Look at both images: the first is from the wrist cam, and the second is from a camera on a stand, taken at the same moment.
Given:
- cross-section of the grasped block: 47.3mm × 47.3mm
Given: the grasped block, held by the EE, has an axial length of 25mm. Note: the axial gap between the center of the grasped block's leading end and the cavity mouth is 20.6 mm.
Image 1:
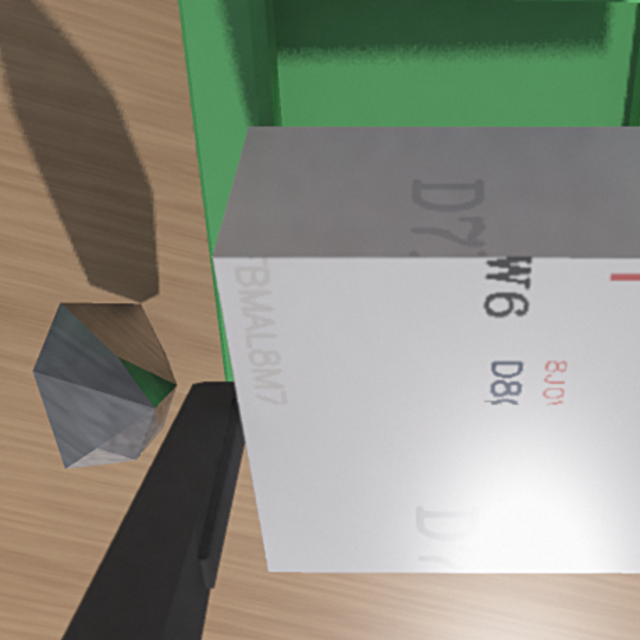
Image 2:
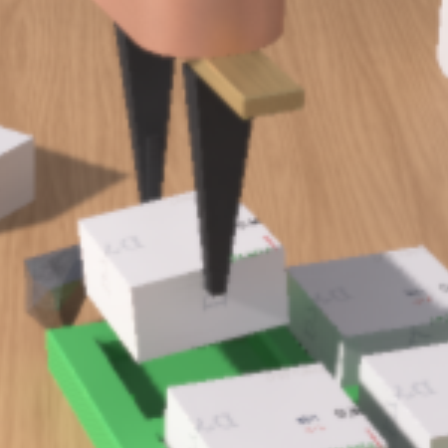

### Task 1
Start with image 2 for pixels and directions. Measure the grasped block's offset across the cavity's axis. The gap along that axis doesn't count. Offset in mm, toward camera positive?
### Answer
2 mm
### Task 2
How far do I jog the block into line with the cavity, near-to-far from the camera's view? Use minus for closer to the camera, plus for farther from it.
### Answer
+2 mm
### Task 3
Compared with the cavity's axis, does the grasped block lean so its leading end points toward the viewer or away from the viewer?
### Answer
away
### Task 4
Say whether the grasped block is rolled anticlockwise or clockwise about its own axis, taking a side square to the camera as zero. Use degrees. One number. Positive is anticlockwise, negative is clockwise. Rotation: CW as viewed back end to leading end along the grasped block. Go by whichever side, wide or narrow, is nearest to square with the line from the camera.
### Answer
+18
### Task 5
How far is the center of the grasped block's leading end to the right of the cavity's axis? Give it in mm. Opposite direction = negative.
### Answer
-5
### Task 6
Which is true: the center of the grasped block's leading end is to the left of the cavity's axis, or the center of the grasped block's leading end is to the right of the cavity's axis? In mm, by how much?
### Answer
left, 5 mm
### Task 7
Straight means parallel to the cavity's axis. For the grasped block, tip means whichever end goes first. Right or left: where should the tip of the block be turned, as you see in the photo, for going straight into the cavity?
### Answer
left
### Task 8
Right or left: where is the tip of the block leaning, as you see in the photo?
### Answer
right
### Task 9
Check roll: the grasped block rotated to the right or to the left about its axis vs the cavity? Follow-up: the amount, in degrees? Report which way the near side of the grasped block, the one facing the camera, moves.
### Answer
right, 1°
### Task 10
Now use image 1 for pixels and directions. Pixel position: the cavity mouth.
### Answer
[455, 186]
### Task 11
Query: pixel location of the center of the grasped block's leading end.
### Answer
[458, 296]
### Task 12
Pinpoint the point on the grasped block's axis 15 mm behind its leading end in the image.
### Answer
[459, 374]
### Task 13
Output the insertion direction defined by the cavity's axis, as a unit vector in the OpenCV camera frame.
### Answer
[-0.01, -0.60, 0.80]
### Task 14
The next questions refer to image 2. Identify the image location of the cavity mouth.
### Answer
[200, 363]
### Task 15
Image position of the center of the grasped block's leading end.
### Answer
[185, 307]
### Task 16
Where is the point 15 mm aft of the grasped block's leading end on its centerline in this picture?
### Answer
[181, 264]
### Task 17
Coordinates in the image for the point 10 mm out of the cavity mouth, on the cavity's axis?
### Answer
[201, 335]
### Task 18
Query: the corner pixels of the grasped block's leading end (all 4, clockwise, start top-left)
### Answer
[86, 292], [229, 256], [289, 323], [138, 363]
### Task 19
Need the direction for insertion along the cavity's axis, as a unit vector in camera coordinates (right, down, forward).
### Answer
[0.04, 0.86, 0.51]
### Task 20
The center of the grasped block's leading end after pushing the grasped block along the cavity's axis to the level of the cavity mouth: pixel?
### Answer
[184, 366]
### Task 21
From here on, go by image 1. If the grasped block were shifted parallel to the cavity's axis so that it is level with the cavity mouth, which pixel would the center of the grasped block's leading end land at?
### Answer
[455, 221]
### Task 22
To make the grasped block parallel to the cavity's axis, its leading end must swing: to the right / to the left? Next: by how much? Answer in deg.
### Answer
left, 1°
